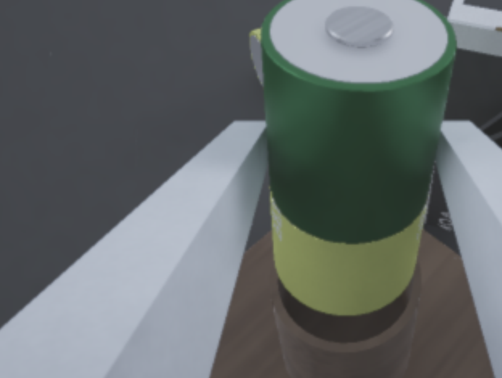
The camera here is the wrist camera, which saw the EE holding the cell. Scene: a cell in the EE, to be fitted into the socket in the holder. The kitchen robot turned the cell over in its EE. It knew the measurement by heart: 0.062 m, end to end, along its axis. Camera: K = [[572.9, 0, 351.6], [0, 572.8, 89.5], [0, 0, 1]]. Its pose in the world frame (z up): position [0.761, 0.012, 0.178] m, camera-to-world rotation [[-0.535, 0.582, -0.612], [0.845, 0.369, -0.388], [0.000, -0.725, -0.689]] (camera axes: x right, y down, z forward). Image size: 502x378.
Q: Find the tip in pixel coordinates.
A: [345, 251]
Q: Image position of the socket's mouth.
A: [345, 275]
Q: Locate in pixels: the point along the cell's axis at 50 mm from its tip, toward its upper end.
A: [355, 81]
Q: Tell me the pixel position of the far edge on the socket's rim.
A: [344, 217]
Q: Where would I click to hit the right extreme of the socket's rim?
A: [412, 273]
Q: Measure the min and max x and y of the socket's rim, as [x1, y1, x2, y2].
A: [278, 217, 413, 342]
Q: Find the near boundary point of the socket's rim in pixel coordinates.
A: [346, 343]
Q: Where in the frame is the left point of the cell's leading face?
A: [274, 250]
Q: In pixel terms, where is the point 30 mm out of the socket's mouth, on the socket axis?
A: [344, 203]
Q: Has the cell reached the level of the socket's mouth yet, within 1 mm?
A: No
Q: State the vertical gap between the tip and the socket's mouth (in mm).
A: 11.0 mm
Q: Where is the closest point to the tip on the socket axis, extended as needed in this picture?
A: [345, 251]
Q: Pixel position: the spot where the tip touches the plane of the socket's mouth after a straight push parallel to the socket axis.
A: [345, 274]
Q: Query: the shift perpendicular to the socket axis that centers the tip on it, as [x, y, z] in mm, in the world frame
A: [0.1, 0.0, 0.0]
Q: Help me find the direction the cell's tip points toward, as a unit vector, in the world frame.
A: [0.11, 0.01, -0.99]
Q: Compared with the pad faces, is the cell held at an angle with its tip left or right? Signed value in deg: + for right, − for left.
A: -3
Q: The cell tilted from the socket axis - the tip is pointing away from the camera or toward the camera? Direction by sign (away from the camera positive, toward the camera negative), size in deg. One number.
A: -5
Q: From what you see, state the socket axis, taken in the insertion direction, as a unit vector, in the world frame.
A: [0.00, 0.00, -1.00]
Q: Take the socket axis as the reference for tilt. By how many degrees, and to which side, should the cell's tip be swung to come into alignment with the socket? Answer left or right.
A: 3 degrees, right
